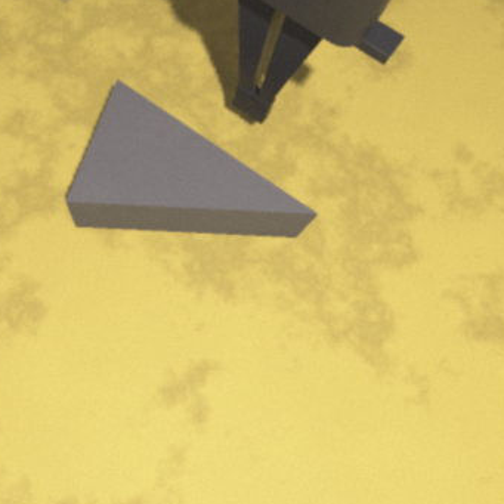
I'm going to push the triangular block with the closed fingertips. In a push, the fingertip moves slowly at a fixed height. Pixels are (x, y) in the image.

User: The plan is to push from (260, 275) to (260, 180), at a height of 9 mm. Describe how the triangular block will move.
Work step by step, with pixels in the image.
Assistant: In the image, it goes mostly up.
The center of mass is at (164, 178). Projected to the push's height, it's at (163, 187).
The push's line passes right of the center of mass.
Pushing up, right of the center of mass, turns it counterclockwise.
Answer: It slides, and turns counterclockwise by about 30° (seen from above).
